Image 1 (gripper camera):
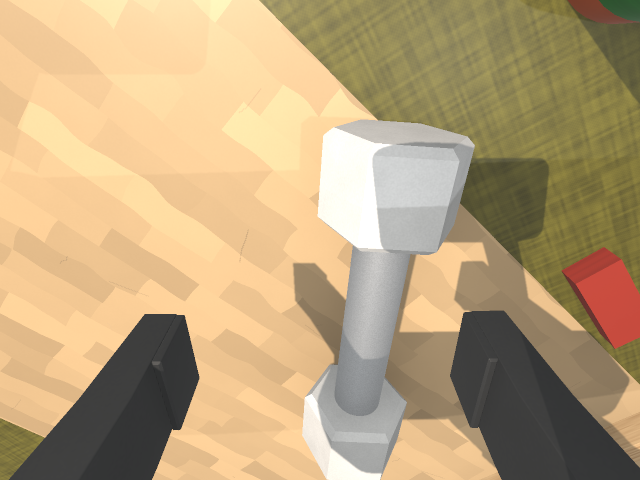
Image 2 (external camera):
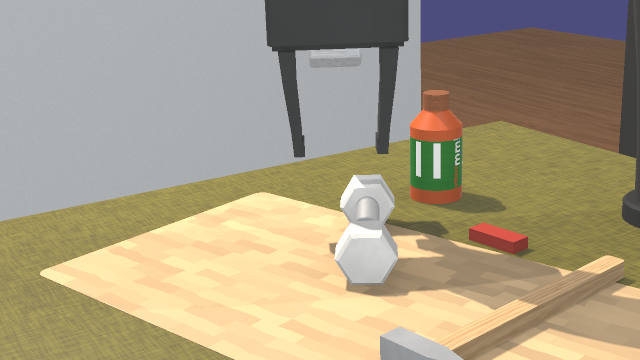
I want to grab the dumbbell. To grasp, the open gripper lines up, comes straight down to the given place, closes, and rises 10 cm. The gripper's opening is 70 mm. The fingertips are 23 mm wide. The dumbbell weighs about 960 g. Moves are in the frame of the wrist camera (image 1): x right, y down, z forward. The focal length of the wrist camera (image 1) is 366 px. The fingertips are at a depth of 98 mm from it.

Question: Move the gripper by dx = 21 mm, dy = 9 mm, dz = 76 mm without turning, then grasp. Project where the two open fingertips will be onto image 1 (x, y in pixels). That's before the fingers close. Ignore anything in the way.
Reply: [292, 320] and [439, 318]

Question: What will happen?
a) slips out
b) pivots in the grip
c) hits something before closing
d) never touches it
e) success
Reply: e

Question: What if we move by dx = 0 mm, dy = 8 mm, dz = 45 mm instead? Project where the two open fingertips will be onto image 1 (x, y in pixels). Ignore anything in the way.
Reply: [233, 333] and [412, 331]

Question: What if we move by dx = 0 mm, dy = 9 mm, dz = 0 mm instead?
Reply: [193, 381] and [455, 379]

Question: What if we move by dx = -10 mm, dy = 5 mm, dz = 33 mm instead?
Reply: [198, 334] and [393, 332]

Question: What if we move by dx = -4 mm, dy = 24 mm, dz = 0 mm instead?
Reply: [178, 437] and [440, 435]

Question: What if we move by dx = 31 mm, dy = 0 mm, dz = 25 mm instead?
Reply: [310, 325] and [519, 323]

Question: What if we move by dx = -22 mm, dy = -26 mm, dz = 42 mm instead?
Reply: [174, 247] and [357, 245]

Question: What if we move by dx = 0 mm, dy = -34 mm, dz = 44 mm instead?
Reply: [232, 225] and [413, 222]

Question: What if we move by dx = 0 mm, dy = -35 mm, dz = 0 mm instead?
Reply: [193, 216] and [455, 213]
